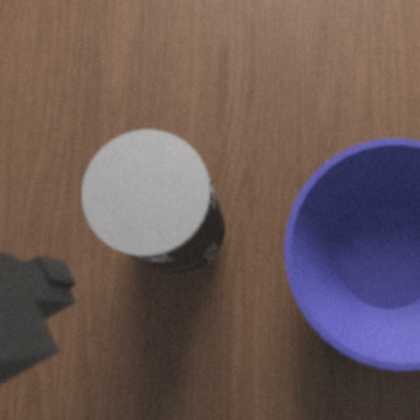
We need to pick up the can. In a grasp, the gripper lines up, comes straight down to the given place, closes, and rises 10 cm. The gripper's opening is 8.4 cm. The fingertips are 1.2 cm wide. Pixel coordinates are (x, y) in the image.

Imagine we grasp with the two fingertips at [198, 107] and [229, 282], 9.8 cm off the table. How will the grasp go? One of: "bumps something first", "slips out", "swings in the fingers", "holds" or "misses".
slips out
